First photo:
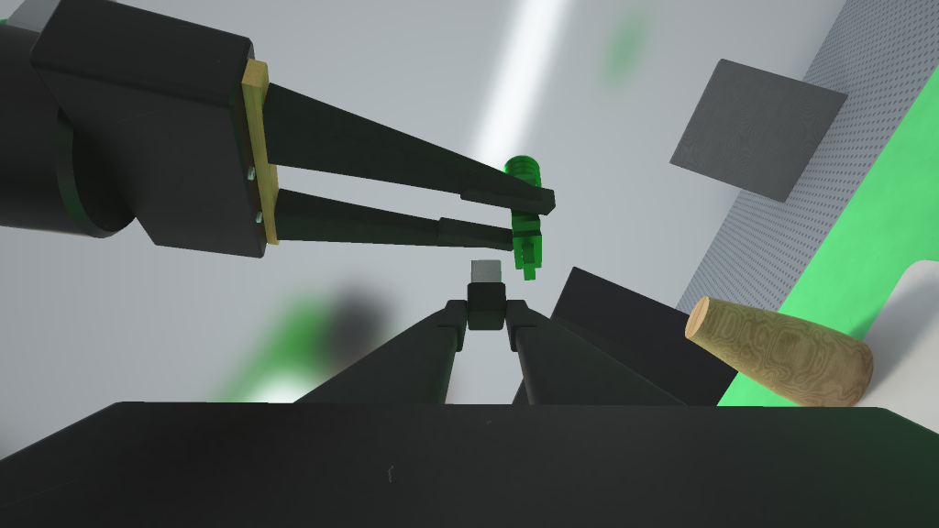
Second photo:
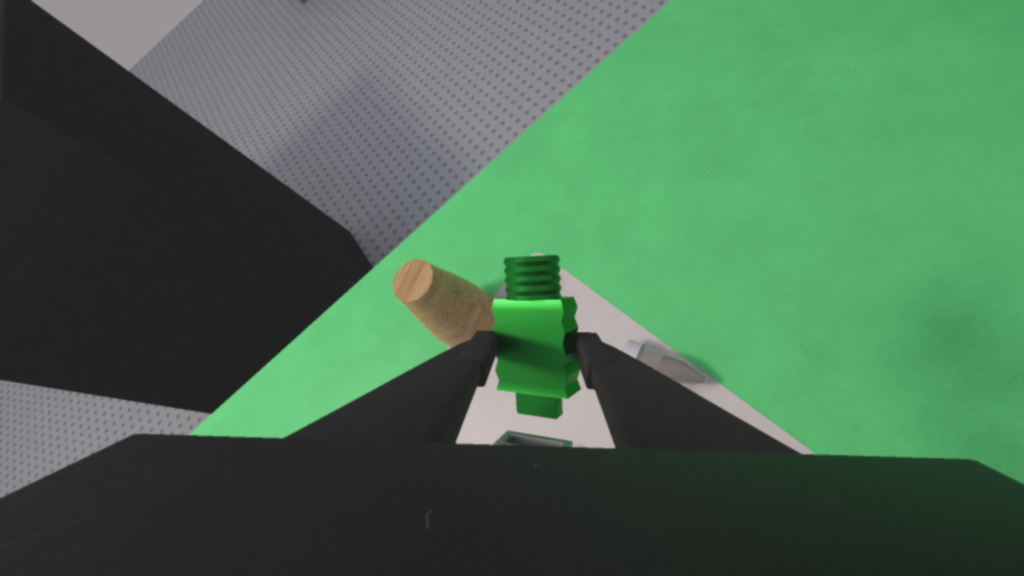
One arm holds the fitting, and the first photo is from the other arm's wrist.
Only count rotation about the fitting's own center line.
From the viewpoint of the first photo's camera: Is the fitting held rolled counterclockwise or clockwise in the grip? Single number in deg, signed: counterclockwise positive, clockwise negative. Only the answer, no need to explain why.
+28
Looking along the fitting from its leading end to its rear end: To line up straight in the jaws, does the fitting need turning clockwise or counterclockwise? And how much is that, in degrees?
clockwise, 28°
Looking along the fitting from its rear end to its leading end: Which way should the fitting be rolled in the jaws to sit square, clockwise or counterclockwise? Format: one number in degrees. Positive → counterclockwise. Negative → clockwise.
+28
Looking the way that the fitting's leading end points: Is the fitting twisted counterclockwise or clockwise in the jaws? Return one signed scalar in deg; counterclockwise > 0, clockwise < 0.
-28
